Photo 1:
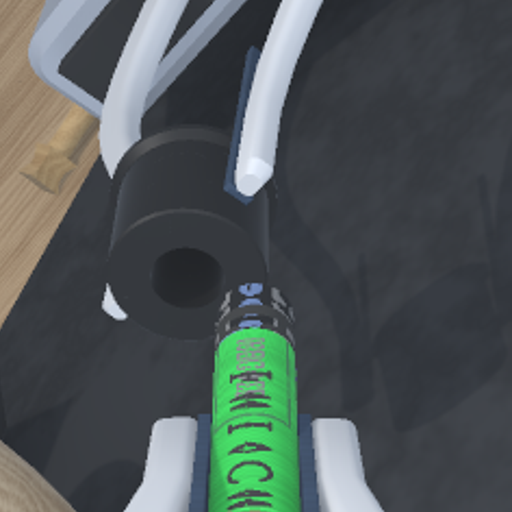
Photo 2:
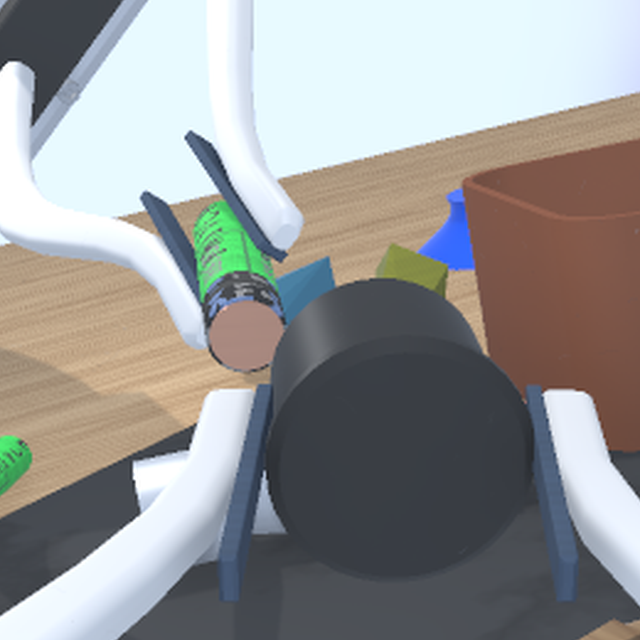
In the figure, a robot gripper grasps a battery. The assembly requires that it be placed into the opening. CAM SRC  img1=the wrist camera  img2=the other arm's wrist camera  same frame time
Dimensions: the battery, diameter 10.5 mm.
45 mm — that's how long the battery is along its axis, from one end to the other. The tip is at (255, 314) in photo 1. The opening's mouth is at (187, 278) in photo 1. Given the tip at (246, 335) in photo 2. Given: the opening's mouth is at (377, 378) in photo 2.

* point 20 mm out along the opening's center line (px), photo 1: (180, 361)
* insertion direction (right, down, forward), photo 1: [-0.01, -0.66, 0.75]
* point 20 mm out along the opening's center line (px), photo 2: (359, 319)
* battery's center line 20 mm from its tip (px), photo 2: (237, 283)
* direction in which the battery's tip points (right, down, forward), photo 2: [0.17, 0.40, -0.90]
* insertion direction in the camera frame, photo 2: [0.14, 0.38, -0.91]
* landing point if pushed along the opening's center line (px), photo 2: (253, 402)
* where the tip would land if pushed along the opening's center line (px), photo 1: (256, 225)
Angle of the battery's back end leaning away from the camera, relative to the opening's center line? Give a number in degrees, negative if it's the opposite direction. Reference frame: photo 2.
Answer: -1
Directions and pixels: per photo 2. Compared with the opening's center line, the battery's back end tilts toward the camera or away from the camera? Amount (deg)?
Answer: 1° toward
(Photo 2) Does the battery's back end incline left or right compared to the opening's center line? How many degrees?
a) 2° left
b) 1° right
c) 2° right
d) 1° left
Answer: a
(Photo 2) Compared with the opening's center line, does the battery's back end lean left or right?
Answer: left
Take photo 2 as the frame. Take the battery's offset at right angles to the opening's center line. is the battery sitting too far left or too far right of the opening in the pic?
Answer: too far left
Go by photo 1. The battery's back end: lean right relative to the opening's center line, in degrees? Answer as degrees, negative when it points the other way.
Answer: 0
